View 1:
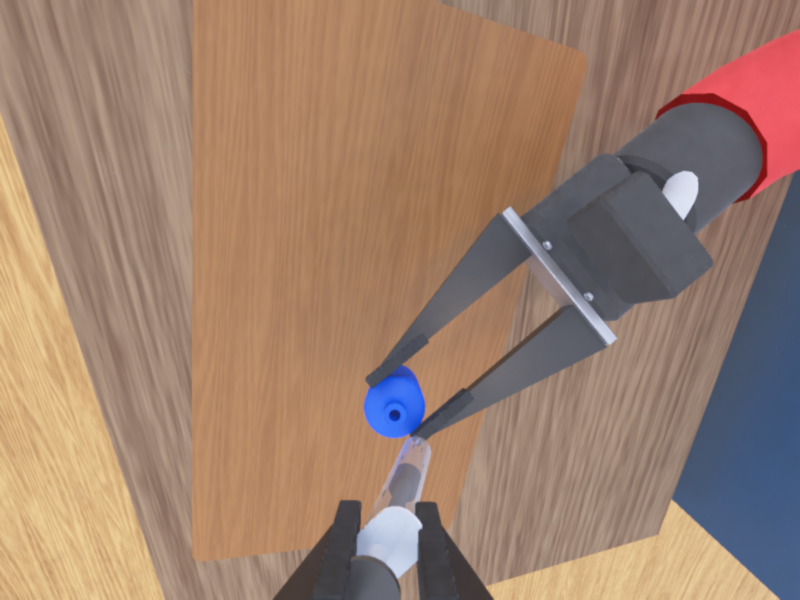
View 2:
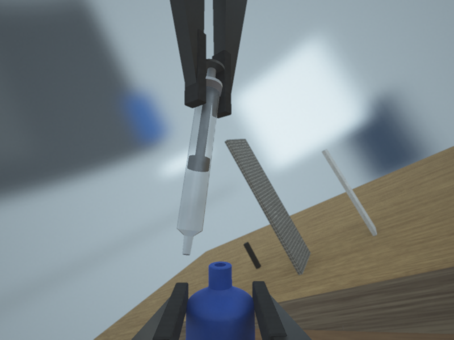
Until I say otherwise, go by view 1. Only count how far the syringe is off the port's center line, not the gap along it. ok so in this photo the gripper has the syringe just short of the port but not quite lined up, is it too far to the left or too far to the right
too far to the right

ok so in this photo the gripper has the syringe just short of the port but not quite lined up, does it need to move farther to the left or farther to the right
farther to the left

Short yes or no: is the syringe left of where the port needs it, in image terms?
No

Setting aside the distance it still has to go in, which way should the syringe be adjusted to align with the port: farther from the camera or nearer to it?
Nearer

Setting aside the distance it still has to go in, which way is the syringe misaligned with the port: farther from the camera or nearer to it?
Farther

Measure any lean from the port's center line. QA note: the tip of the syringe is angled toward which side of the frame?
Right

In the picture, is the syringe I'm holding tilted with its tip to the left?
No

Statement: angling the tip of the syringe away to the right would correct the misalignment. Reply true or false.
false

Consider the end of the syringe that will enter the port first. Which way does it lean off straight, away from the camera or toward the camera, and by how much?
Away from the camera, 1.7°

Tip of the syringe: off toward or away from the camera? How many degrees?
Away, 1.7°
